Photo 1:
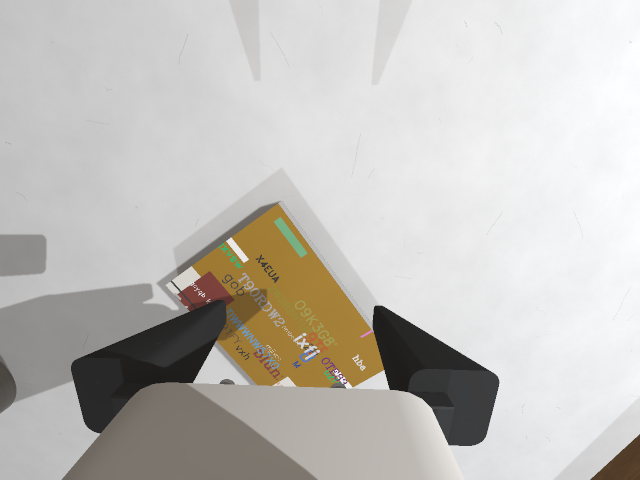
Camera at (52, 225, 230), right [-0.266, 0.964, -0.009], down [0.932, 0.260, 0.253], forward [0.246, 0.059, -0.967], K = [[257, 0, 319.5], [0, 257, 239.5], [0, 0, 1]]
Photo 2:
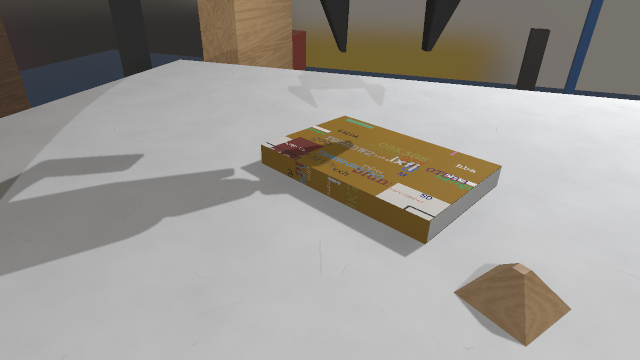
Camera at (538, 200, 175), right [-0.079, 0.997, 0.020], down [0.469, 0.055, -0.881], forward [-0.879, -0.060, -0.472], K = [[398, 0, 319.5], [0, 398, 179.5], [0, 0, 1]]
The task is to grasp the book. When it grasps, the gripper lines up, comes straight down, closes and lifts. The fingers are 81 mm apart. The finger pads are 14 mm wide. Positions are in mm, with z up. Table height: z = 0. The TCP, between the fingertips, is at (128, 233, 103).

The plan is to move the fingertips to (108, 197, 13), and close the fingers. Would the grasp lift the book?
No.
